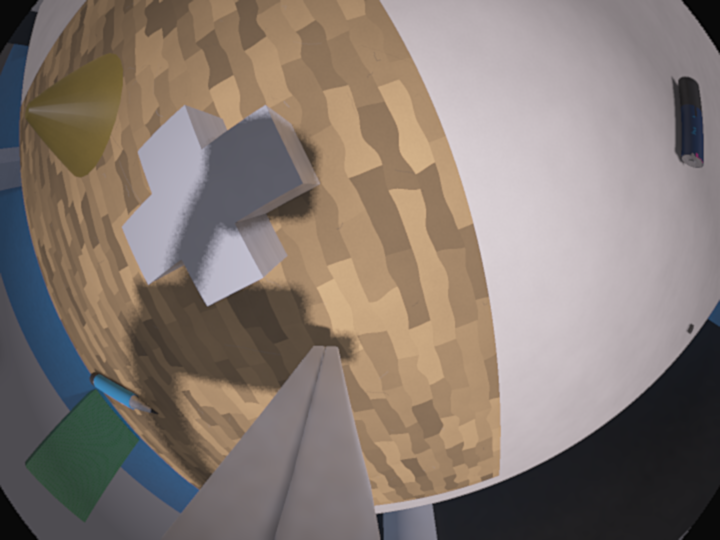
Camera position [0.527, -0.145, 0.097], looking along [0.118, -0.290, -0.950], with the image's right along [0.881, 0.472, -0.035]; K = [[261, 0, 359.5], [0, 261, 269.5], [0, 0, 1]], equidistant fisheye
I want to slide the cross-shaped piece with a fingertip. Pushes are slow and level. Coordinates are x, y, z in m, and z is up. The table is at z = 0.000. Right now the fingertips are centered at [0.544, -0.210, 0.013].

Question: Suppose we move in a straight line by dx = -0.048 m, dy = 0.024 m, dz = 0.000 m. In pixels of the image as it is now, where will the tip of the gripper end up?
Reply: [238, 252]

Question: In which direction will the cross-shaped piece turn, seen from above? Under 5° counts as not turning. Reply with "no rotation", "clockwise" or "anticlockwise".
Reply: no rotation

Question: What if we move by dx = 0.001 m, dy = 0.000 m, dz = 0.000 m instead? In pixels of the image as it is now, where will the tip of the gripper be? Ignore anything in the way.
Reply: [328, 360]
